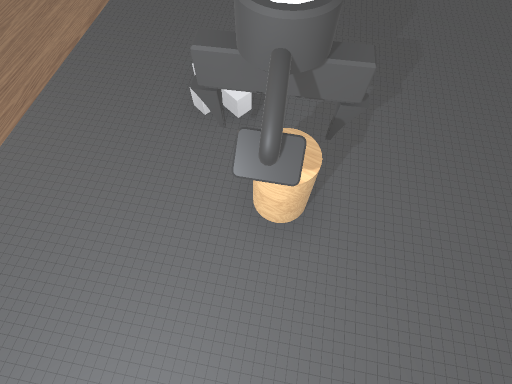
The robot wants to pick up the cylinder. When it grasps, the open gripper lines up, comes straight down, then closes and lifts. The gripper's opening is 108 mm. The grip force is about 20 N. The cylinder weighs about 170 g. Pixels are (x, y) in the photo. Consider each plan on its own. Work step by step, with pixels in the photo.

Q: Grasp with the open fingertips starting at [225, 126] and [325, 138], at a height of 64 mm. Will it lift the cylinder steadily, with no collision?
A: Way in: clear.
Between the pads: nothing. They close 11 mm to the side of it.
Answer: No.

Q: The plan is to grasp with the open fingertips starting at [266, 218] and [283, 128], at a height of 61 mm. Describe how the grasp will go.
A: Way in: clear.
The fingers overlap it by 28 mm from their tips.
Width at the pads: 61 mm
Once gripped, the pads press on it about 15° from head-on.
Weight: about 170 g
Center of mass: [283, 179], 9 mm horizontally from the middle of where it's gripped
The pads can hold that.
Answer: It's held firmly, and lifts cleanly.

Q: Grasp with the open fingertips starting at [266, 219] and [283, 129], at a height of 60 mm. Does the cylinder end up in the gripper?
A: Way in: clear.
The fingers overlap it by 29 mm from their tips.
Width at the pads: 61 mm
Once gripped, the pads press on it about 15° from head-on.
Weight: about 170 g
Center of mass: [283, 179], 9 mm horizontally from the middle of where it's gripped
The pads can hold that.
Answer: Yes

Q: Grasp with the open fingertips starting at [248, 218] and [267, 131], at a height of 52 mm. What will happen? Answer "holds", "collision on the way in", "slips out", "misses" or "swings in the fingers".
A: Way in: clear.
The fingers overlap it by 37 mm from their tips.
They meet a corner or a slope.
That's too steep for friction to hold.
Answer: slips out

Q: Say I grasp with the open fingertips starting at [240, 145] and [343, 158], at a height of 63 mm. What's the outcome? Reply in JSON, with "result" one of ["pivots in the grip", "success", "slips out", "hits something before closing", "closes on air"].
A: Way in: clear.
The fingers overlap it by 26 mm from their tips.
They meet a corner or a slope.
That's too steep for friction to hold.
Answer: {"result": "slips out"}

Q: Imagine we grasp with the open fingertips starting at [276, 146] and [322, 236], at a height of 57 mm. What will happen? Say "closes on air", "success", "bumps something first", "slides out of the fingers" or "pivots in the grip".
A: Way in: clear.
The fingers overlap it by 32 mm from their tips.
Width at the pads: 63 mm
Once gripped, the pads press on it about 5° from head-on.
Weight: about 170 g
Center of mass: [283, 179], 6 mm horizontally from the middle of where it's gripped
The pads can hold that.
Answer: success

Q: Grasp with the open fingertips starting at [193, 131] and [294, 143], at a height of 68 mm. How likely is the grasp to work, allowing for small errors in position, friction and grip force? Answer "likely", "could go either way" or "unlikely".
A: Way in: a finger hits the cylinder at [298, 130].
Answer: unlikely
